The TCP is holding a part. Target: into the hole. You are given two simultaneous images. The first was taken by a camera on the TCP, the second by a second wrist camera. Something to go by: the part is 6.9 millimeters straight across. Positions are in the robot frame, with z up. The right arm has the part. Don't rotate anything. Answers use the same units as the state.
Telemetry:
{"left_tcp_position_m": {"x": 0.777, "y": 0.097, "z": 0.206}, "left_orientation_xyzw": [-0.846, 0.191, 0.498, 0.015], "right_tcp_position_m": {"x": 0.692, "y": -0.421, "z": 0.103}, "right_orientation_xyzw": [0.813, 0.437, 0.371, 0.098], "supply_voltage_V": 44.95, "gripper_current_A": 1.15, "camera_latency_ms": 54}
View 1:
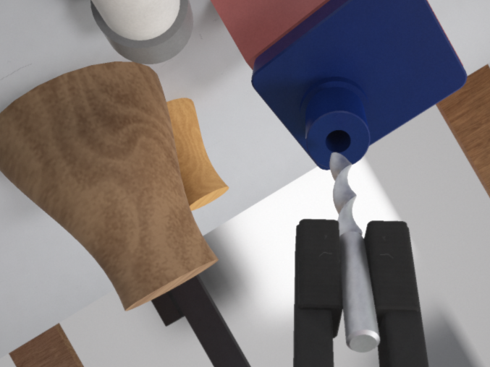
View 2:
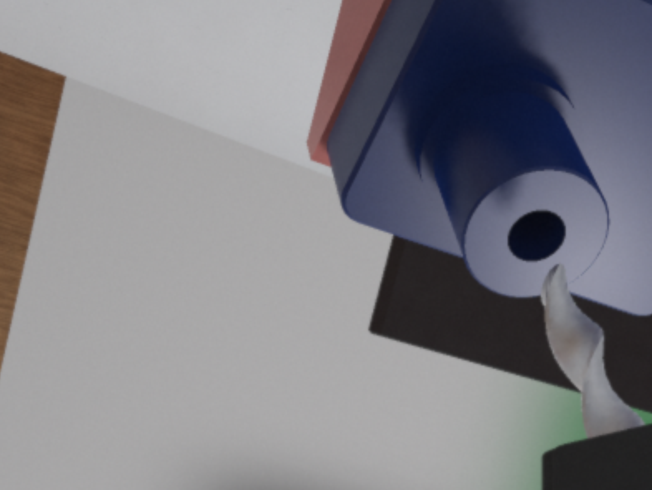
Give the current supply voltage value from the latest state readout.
44.95 V
